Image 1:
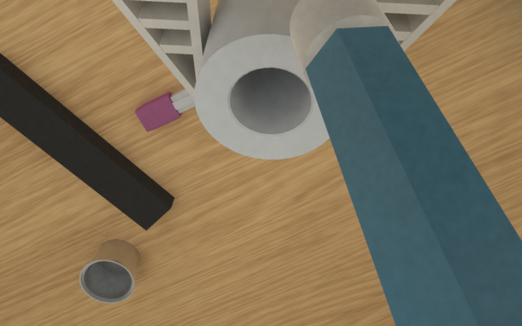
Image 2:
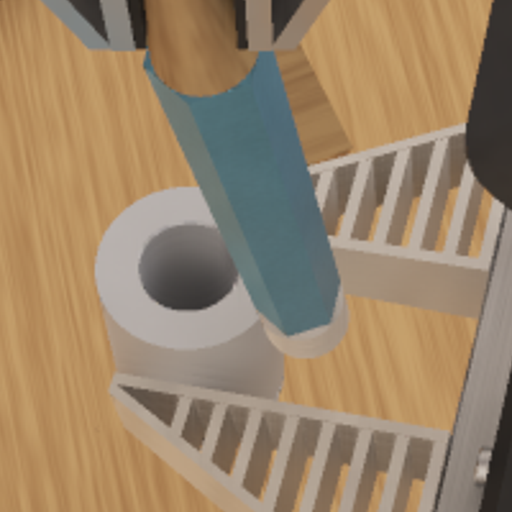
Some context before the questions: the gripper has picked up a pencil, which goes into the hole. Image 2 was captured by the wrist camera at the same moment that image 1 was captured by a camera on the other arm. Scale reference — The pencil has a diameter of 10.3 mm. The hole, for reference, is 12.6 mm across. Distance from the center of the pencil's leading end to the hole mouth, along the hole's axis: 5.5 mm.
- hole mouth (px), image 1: (270, 104)
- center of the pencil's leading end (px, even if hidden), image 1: (330, 17)
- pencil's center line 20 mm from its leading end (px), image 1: (387, 136)
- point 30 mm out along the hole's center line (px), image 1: (261, 275)
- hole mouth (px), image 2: (188, 265)
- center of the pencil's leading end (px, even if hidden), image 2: (307, 320)
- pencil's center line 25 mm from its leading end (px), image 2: (280, 248)
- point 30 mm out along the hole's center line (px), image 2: (170, 130)
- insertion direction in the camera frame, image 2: [0.00, 0.43, 0.90]
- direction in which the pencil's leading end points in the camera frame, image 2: [0.11, 0.27, 0.96]
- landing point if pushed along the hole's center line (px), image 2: (307, 341)
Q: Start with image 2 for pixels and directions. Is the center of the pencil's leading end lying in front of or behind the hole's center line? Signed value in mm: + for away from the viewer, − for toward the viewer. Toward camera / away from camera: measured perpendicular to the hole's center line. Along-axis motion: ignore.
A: -11.7
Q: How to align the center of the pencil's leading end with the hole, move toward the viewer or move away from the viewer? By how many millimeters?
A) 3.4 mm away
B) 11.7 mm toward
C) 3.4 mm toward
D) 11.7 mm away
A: D
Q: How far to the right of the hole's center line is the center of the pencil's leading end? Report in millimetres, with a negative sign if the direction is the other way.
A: 14.1
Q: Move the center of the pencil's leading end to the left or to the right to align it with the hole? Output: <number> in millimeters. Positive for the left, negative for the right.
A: 14.1
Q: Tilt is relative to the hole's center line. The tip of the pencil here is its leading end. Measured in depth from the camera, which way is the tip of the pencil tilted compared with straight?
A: Away from the camera
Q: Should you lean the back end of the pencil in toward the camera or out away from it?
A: away
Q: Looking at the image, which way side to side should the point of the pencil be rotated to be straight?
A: Left
